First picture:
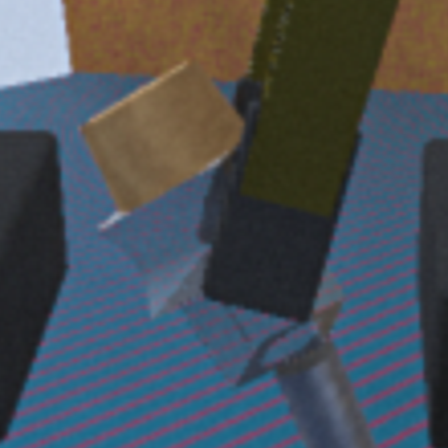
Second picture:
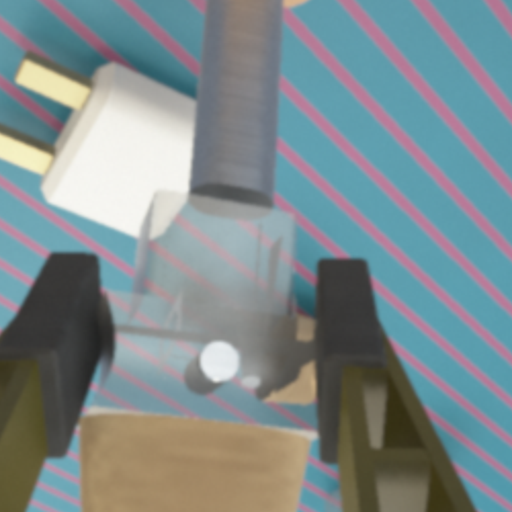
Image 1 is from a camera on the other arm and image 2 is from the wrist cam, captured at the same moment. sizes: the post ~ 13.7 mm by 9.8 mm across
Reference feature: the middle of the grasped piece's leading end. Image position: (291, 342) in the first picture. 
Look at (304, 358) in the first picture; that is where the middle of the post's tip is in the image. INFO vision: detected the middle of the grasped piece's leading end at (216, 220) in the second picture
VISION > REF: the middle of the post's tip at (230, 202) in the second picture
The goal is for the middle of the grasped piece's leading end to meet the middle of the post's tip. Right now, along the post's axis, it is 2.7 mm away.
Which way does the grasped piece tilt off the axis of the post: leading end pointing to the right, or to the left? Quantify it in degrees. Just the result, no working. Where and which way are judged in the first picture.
right, 9°
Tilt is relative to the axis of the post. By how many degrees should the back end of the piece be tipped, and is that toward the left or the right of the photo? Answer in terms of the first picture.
9°, toward the right.
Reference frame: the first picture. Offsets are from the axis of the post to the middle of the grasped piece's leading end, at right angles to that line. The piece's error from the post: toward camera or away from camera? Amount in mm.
Away from camera, 2.1 mm.
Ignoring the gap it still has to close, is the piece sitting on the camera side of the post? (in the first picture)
No
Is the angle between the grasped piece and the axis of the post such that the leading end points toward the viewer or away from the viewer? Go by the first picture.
toward
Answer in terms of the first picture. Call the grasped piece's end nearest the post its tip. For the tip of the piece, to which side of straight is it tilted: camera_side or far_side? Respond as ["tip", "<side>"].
["tip", "camera_side"]
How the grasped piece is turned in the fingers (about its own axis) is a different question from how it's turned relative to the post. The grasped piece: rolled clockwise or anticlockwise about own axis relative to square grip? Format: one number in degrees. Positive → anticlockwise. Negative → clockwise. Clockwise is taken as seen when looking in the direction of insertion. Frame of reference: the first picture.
-16
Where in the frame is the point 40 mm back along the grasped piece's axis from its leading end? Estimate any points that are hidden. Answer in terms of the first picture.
(162, 131)
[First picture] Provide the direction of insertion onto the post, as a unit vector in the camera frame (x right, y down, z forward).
[0.36, 0.91, 0.18]
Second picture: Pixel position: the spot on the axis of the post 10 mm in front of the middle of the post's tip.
(226, 259)
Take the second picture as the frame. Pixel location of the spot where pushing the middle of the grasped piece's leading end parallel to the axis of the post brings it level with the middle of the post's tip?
(217, 205)
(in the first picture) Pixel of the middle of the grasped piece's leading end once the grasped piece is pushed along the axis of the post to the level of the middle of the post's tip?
(297, 357)
